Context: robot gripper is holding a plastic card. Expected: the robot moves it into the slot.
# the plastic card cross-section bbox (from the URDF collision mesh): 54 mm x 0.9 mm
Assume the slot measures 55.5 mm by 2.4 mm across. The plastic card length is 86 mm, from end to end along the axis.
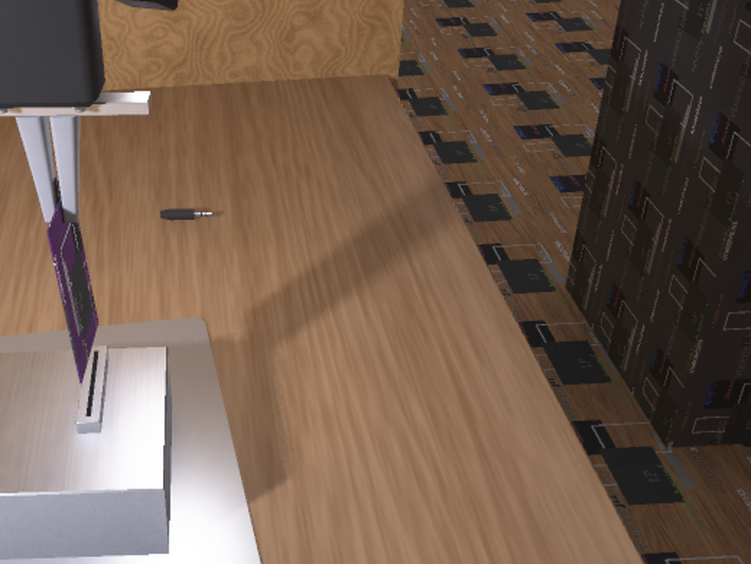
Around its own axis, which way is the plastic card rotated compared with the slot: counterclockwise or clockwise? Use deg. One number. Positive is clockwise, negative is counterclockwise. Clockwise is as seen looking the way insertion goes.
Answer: 4.9

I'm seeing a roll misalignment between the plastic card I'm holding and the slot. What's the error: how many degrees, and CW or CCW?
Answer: 4.9° CW

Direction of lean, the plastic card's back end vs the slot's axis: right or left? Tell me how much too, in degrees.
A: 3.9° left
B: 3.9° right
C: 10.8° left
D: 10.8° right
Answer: A

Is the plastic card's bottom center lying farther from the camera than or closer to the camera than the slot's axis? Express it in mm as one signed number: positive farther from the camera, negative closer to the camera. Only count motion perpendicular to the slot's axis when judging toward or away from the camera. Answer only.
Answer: 14.4
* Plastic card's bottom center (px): (89, 352)
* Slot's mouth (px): (92, 382)
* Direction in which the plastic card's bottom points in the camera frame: [0.12, 0.81, 0.57]
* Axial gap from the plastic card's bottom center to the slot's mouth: 8.5 mm
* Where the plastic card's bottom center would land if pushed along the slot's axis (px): (91, 365)
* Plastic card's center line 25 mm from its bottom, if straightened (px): (84, 311)
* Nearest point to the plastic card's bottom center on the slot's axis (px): (90, 368)
